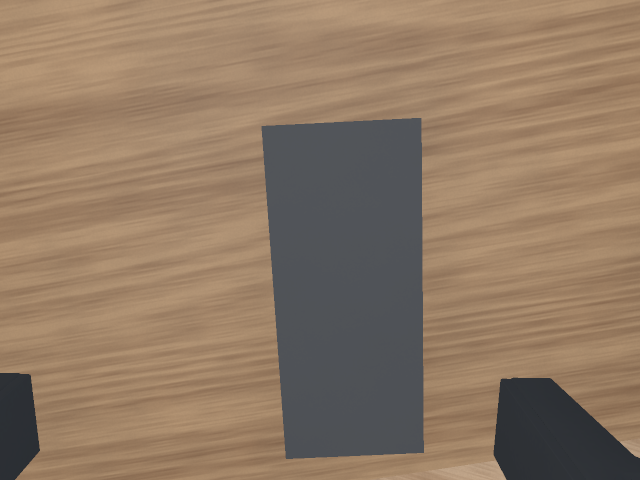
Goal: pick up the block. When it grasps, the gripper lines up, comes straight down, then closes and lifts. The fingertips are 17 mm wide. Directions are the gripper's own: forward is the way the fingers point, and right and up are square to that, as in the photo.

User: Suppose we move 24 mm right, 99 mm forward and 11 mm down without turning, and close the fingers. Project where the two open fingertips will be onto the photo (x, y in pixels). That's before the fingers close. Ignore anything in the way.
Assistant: (236, 300) and (469, 302)

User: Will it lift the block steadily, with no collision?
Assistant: Yes

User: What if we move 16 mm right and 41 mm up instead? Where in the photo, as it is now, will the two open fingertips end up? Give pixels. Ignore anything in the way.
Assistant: (100, 206) and (604, 211)

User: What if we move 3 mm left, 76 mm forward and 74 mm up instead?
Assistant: (133, 65) and (426, 68)

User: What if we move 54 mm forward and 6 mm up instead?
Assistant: (132, 295) and (437, 298)
